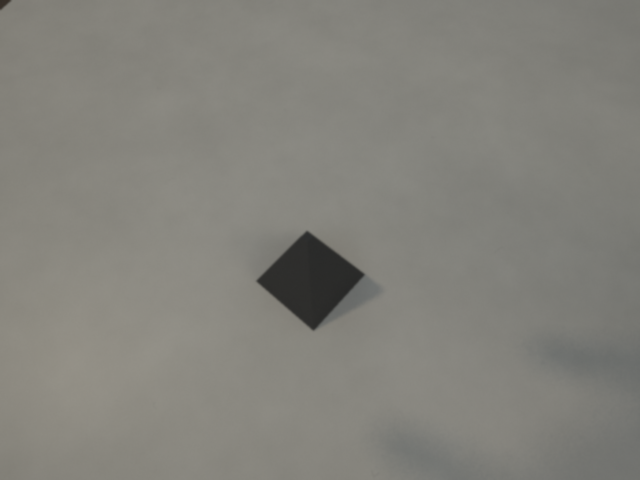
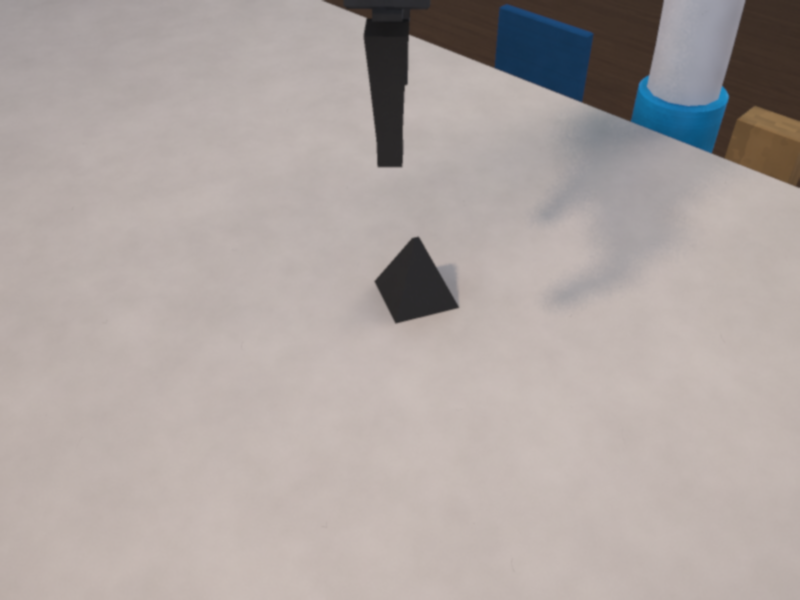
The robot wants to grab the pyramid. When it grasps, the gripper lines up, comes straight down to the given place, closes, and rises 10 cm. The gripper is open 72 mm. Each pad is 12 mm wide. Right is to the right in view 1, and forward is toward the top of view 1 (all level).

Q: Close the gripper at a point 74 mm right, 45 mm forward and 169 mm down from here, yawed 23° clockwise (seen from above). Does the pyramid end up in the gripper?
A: No
